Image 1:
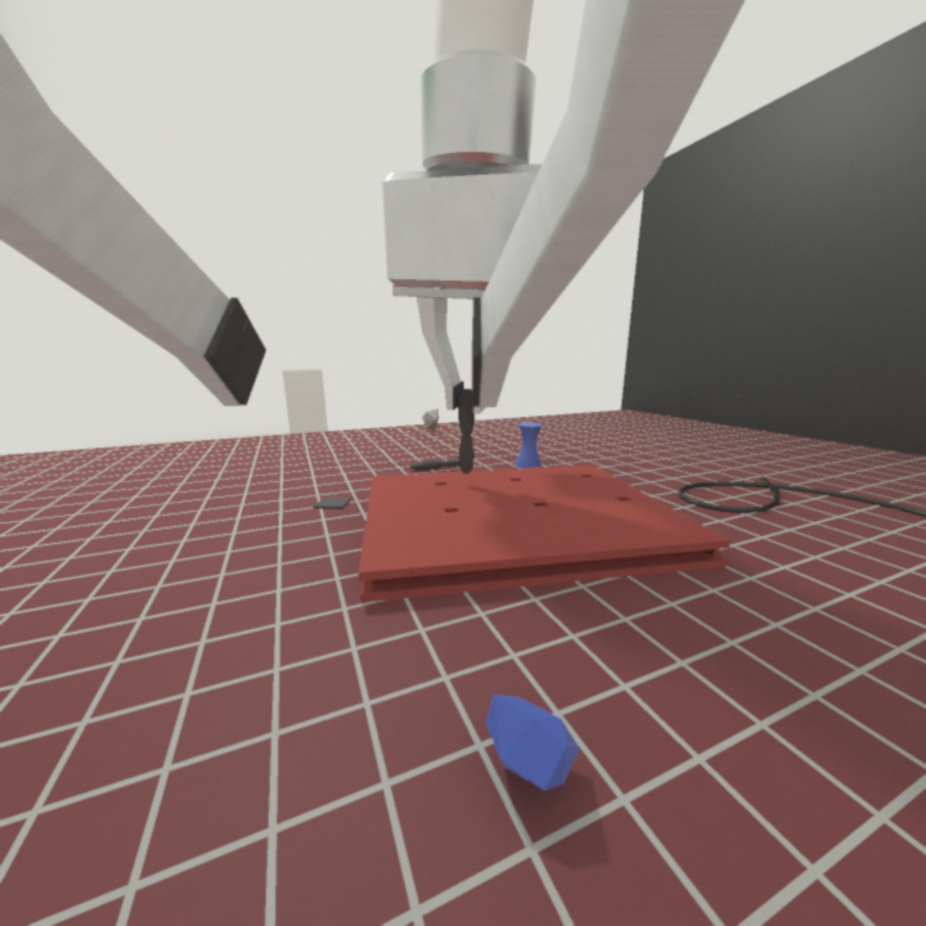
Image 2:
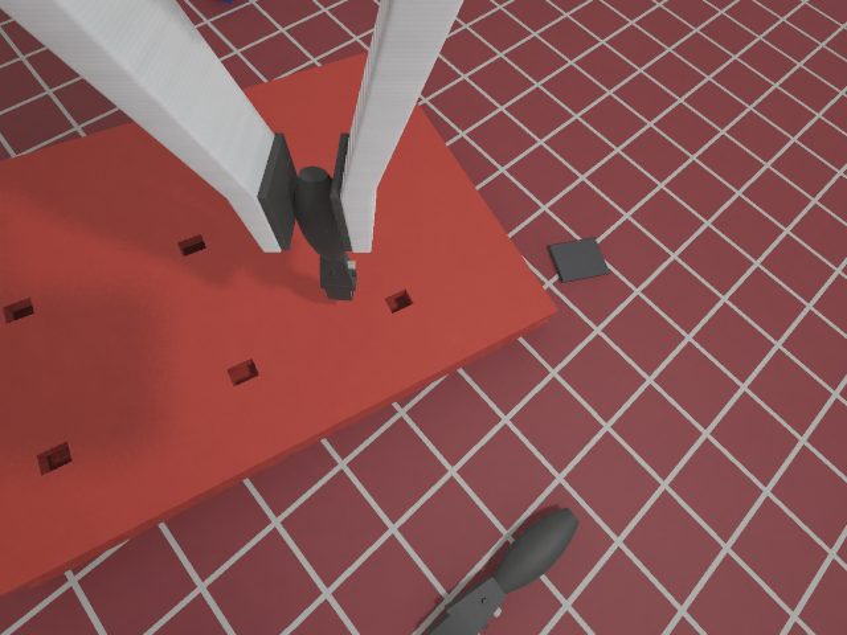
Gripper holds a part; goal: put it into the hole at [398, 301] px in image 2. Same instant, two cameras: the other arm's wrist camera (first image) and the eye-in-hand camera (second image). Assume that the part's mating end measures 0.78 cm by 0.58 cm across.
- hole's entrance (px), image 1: [440, 483]
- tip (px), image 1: [466, 473]
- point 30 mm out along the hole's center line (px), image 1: [440, 444]
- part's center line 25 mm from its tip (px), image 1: [466, 439]
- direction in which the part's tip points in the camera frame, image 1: [0.01, 0.96, 0.27]
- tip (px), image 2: [342, 296]
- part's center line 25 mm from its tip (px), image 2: [333, 259]
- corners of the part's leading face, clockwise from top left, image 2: [336, 291], [349, 292], [348, 300], [335, 299]
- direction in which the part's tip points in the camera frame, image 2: [-0.08, 0.37, 0.93]
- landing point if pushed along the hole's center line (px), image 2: [344, 306]
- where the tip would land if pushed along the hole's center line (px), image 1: [466, 485]
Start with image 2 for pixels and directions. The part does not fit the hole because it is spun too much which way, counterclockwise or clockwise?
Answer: clockwise
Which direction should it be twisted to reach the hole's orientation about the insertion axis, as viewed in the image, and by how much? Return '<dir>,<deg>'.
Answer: counterclockwise,31
